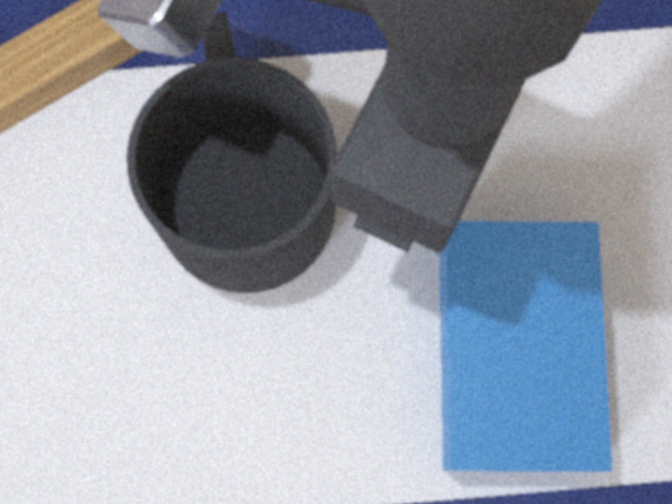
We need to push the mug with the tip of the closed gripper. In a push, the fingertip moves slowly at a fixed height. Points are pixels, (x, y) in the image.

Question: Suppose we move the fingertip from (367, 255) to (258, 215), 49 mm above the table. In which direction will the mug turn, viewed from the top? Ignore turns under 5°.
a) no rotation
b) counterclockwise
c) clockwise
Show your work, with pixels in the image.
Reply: In the image, it goes mostly left.
The center of mass is at (239, 175). Projected to the push's height, it's at (236, 164).
The push's line passes below the center of mass.
Pushing left, below the center of mass, turns it clockwise.
Answer: c
